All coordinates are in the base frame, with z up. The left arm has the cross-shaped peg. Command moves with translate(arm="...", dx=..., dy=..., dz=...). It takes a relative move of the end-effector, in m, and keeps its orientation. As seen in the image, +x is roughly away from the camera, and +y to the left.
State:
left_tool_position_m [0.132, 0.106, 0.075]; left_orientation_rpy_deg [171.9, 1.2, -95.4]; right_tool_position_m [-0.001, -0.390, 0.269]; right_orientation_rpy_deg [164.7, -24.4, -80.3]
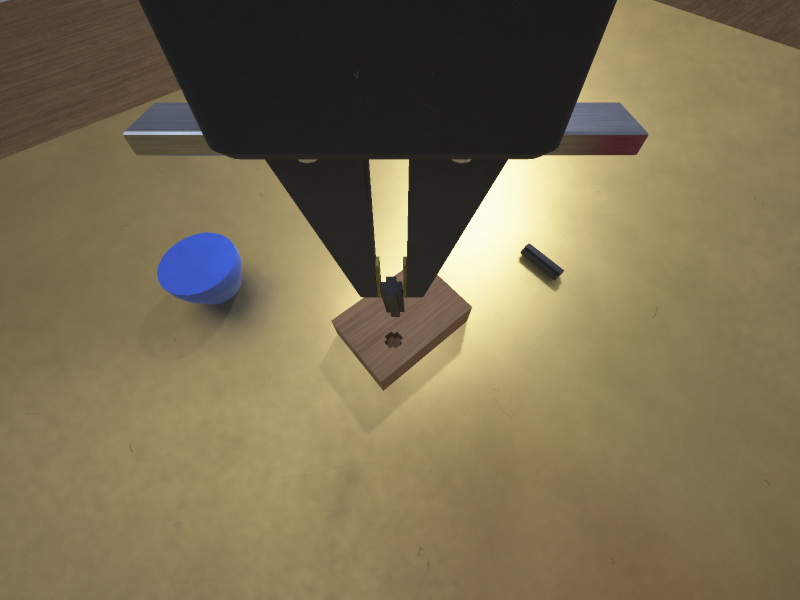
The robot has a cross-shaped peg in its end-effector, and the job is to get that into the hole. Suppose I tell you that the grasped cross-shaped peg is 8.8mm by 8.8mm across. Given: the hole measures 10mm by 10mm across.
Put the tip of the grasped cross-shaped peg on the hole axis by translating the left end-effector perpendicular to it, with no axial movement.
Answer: translate(arm="left", dx=-0.002, dy=0.003, dz=0.000)
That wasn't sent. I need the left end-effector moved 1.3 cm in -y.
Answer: translate(arm="left", dx=0.000, dy=-0.013, dz=0.000)
